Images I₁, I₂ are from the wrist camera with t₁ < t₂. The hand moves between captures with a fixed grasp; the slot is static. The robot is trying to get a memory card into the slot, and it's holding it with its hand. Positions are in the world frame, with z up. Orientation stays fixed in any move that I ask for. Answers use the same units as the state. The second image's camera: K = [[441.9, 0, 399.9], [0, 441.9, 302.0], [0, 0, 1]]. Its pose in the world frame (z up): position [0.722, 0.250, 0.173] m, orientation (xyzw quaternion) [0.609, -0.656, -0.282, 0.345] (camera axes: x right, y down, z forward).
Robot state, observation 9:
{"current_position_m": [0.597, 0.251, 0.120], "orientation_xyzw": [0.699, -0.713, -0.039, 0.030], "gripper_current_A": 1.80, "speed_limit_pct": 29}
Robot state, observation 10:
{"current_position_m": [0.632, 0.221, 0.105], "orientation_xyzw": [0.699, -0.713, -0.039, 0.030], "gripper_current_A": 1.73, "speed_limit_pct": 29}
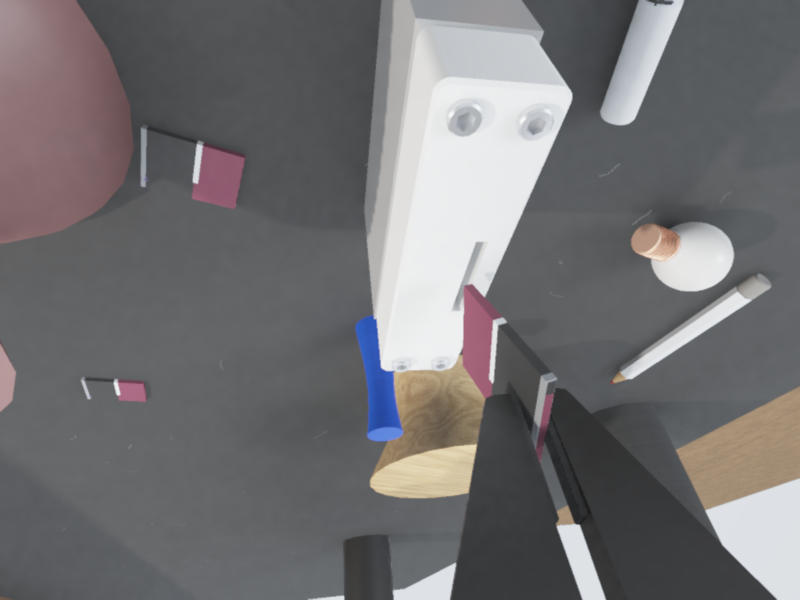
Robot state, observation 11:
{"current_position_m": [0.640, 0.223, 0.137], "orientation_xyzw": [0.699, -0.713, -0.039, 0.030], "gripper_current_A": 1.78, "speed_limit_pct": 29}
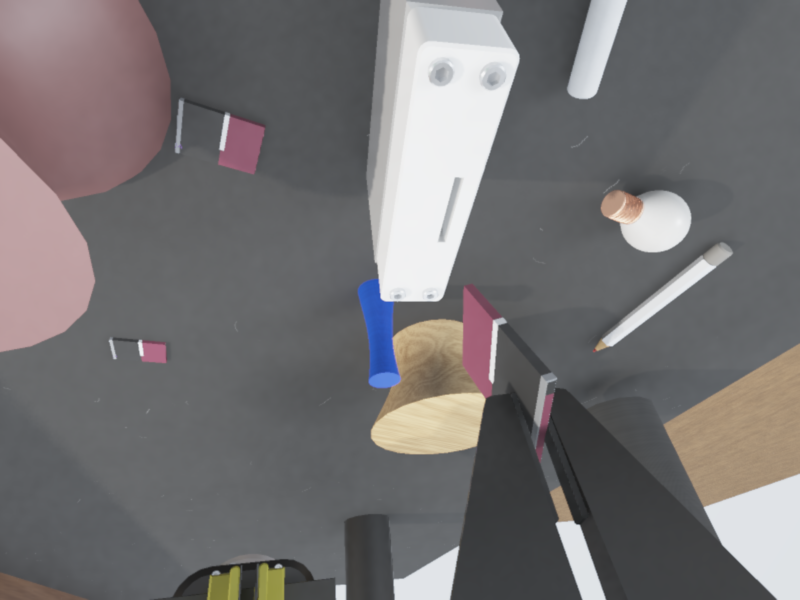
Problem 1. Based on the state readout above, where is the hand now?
[0.640, 0.223, 0.137]

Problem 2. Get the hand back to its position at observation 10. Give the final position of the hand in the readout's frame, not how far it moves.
[0.632, 0.221, 0.105]

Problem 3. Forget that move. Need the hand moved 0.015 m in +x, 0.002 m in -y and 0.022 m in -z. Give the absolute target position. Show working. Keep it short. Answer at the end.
Now at [0.640, 0.223, 0.137]
Move by [0.015, -0.002, -0.022]
x: 0.640 + 0.015 = 0.655
y: 0.223 - 0.002 = 0.221
z: 0.137 - 0.022 = 0.115
So: [0.655, 0.221, 0.115]
